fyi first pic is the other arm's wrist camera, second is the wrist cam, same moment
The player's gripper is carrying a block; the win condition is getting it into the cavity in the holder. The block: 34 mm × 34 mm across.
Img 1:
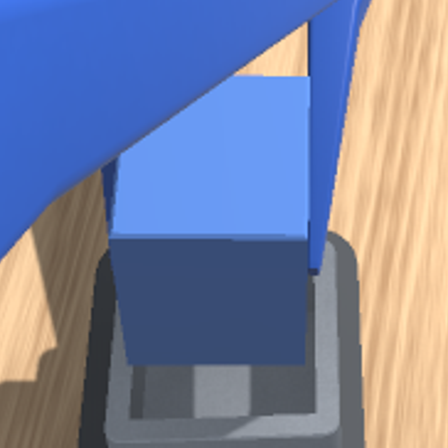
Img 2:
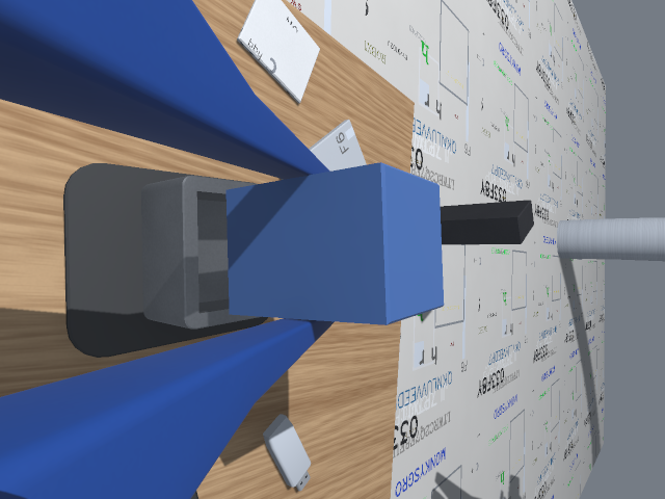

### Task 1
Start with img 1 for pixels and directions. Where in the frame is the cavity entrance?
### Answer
(225, 334)
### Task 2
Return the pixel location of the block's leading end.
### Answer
(220, 286)
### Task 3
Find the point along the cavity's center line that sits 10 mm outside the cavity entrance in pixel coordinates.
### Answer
(222, 306)
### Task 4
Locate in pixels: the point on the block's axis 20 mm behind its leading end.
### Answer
(217, 235)
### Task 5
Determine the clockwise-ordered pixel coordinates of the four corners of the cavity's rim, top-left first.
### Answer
(141, 261), (314, 256), (316, 413), (128, 420)
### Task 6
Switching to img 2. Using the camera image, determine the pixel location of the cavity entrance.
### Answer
(247, 251)
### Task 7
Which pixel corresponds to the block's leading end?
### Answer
(268, 251)
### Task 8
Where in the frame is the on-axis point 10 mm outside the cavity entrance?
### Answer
(267, 251)
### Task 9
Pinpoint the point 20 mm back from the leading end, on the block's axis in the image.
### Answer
(321, 249)
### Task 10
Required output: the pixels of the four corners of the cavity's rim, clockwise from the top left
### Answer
(197, 191), (286, 199), (287, 299), (199, 313)
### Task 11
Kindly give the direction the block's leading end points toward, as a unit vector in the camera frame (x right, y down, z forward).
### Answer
[-0.83, 0.04, 0.56]
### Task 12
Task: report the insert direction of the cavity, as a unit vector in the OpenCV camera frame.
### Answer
[-0.77, 0.00, 0.64]
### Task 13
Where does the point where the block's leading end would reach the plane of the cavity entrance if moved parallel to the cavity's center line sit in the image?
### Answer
(241, 251)
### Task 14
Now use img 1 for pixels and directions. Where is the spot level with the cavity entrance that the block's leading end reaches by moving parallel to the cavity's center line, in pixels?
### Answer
(224, 324)
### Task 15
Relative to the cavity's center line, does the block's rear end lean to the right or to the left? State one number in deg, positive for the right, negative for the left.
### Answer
+1
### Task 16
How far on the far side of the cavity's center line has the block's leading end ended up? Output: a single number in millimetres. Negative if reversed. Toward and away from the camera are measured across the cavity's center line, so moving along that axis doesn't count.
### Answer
+2
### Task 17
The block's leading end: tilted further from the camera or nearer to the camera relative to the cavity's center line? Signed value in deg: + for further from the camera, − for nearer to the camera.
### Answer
+6
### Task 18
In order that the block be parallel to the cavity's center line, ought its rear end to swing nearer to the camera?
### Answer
No
